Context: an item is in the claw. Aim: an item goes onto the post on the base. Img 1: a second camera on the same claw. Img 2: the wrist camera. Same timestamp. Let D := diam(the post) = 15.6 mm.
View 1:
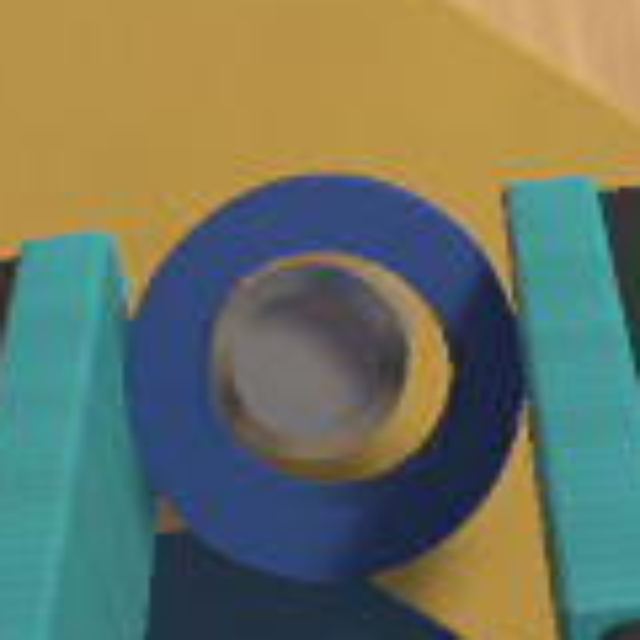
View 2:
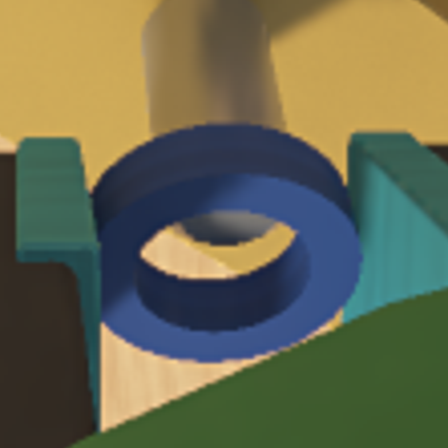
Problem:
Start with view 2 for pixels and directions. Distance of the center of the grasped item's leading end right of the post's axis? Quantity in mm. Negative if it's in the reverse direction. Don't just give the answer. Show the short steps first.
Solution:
Leading end at (214, 221), post at (229, 209)
Gap along the axis ≈ 1.4 mm
Pushed straight on, it lands at (213, 212)
Its miss has a component of 16.9 px left
Scale that way ≈ 9.17 px/mm
Offset = 16.9 / 9.17 = 1.8 mm
Answer: -1.8
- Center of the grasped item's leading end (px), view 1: (328, 362)
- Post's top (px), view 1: (307, 365)
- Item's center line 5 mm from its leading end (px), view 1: (324, 374)
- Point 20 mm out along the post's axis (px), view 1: (286, 416)
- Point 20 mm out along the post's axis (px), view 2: (251, 349)
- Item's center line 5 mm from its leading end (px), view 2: (219, 254)
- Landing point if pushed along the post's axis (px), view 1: (329, 359)
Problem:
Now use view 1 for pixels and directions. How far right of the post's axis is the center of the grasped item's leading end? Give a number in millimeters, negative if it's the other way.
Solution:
1.8
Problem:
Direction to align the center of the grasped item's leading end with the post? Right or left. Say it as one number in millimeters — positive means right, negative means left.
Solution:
-1.8
